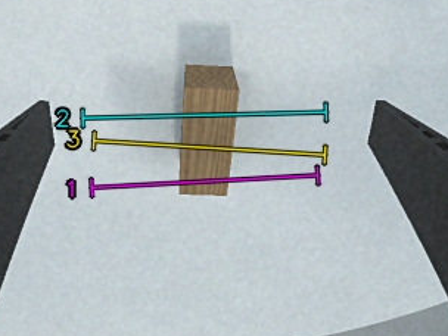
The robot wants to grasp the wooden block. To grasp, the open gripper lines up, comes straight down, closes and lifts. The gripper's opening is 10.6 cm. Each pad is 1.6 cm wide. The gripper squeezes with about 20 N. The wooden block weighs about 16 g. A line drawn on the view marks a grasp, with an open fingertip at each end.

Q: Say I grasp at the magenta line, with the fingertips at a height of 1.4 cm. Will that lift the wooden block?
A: Yes.
